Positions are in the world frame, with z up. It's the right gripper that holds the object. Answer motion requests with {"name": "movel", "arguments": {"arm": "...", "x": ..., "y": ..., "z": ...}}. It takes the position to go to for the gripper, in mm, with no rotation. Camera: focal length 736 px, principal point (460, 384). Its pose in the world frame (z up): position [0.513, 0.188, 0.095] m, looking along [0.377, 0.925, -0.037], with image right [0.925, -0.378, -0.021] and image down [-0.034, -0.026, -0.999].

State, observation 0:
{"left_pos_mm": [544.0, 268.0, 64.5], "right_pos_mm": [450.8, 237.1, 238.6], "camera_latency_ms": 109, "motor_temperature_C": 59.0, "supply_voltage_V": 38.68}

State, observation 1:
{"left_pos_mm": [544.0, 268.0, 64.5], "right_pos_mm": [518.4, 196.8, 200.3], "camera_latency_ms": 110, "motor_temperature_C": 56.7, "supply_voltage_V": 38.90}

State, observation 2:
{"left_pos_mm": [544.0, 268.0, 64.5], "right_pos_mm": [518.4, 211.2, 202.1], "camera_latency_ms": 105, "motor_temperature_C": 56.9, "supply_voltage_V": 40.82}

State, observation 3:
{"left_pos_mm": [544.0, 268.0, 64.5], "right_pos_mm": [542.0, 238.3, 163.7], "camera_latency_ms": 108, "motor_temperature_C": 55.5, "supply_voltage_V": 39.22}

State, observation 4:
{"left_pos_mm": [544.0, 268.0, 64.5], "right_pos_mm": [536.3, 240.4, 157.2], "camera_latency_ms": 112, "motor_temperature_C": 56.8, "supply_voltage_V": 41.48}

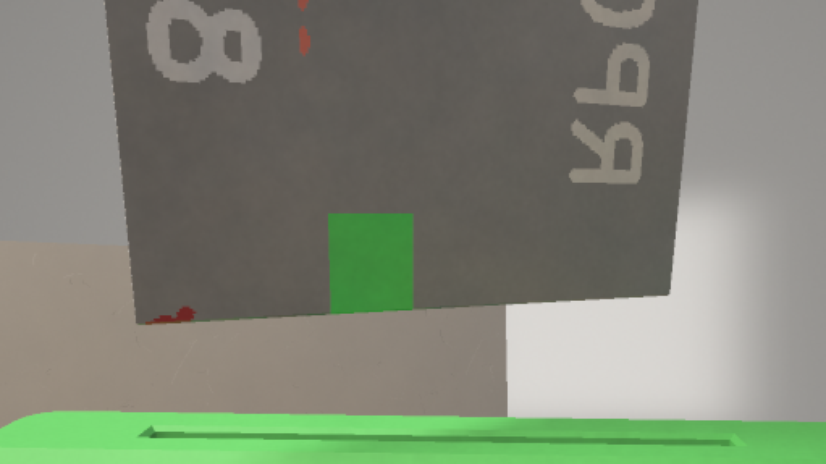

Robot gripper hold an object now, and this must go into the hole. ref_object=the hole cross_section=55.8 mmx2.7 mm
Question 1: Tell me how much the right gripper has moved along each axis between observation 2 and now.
[17.9, 29.2, -44.9]

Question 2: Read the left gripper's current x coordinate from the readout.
544.0

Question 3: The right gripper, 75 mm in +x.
{"name": "movel", "arguments": {"arm": "right", "x": 611.3, "y": 240.4, "z": 157.2}}
